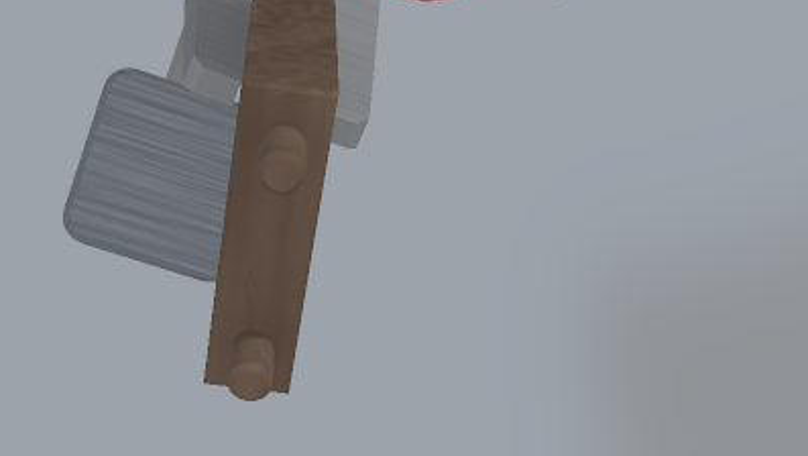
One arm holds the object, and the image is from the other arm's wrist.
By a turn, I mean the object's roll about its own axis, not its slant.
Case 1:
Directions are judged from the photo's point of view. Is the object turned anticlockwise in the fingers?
Yes

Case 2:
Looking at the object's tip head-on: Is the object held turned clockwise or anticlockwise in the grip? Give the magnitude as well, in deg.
Anticlockwise, 13.1°

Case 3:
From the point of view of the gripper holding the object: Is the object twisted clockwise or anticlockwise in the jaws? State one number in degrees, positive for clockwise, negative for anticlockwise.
13.1
